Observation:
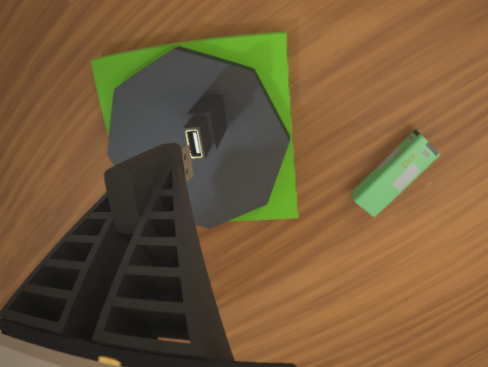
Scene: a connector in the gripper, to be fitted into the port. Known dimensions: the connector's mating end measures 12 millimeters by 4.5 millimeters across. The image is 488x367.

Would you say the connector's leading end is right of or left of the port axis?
right
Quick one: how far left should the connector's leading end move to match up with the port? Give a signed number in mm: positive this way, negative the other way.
4
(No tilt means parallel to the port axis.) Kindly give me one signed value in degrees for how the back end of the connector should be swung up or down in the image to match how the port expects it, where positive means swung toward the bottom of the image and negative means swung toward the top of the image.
+14°
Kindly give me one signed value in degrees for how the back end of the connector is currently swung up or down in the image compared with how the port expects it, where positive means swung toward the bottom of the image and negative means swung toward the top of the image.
-14°
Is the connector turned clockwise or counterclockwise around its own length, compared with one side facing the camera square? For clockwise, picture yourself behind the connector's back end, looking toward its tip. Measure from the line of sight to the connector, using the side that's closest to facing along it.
clockwise
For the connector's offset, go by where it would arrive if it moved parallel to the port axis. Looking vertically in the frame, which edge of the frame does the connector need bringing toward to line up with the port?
The bottom edge
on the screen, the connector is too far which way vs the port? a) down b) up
b
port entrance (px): (194, 143)
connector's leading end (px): (186, 161)
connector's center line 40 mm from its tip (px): (132, 195)
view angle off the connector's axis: 27°
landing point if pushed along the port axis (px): (200, 137)
